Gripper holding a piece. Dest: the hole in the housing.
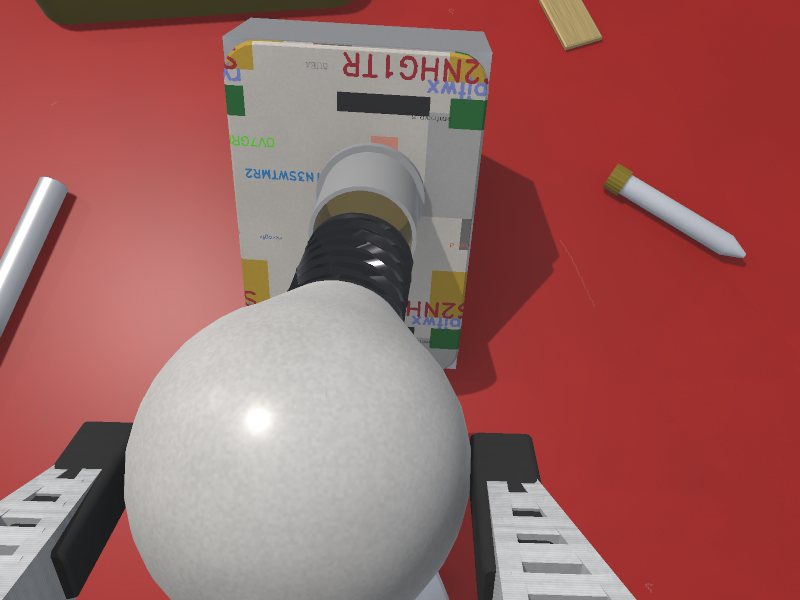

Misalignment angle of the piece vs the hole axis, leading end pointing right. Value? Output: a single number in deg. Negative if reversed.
2
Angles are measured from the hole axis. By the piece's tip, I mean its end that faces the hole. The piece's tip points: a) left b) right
b
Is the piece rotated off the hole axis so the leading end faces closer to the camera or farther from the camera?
closer
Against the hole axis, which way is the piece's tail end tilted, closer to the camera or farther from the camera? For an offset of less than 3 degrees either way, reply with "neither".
farther
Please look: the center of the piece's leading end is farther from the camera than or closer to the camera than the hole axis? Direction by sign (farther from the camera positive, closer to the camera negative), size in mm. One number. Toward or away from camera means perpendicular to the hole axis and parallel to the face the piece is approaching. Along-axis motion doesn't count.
-7.4
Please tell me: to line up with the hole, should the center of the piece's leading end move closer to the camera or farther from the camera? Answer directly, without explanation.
farther
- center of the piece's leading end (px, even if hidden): (360, 255)
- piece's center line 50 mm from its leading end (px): (315, 421)
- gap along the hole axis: 24.3 mm
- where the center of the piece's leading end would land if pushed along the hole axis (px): (368, 213)
